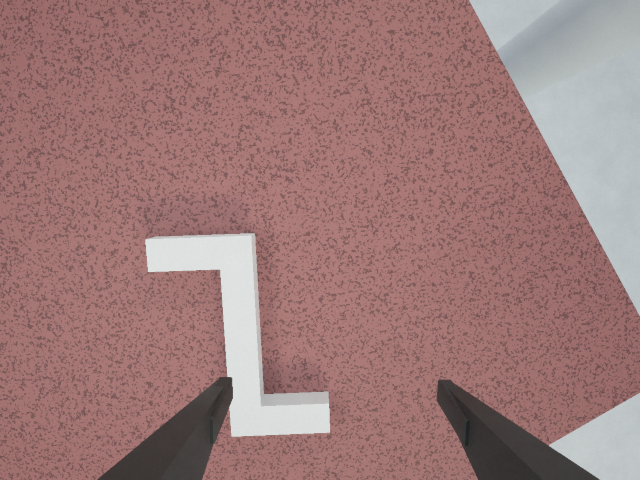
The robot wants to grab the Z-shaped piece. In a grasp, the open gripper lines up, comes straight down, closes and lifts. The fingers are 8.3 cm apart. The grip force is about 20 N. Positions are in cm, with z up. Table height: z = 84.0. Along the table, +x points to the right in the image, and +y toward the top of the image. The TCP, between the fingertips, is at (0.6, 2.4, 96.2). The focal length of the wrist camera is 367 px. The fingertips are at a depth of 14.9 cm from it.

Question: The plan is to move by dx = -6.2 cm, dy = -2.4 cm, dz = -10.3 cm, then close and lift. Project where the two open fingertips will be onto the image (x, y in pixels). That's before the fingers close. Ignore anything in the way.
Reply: (176, 344) and (297, 345)

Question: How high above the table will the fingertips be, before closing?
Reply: 1.9 cm

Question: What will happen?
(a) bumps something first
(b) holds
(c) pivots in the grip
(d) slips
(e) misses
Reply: e

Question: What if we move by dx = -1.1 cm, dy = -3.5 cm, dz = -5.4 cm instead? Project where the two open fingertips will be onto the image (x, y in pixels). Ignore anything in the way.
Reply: (236, 396) and (383, 398)

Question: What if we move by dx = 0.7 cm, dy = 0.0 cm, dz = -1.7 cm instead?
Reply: (257, 368) and (440, 370)

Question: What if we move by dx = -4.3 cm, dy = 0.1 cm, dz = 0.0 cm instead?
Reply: (126, 387) and (332, 389)

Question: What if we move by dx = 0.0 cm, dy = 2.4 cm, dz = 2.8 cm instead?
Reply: (211, 363) and (467, 366)
